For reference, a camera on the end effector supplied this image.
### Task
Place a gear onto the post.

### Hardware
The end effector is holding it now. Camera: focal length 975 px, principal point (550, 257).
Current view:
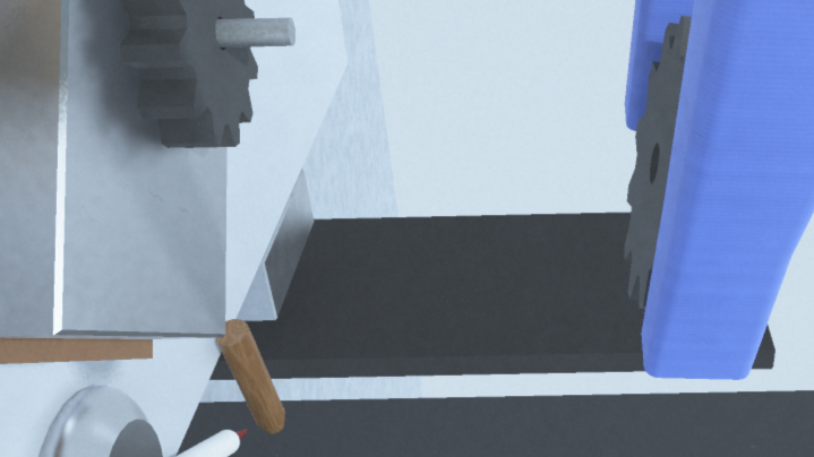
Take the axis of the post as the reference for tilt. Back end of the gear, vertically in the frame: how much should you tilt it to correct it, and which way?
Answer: 9.2°, up
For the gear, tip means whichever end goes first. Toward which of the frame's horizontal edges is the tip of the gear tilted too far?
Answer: Toward the top edge
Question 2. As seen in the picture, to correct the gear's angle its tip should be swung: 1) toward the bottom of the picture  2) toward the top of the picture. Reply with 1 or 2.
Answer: 1
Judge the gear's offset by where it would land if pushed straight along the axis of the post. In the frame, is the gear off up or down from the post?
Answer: down
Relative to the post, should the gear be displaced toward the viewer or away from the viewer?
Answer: Away from the viewer
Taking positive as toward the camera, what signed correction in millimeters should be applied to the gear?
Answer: -43.6 mm
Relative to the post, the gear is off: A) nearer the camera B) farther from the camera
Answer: A
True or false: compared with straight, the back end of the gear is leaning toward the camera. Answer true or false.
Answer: false
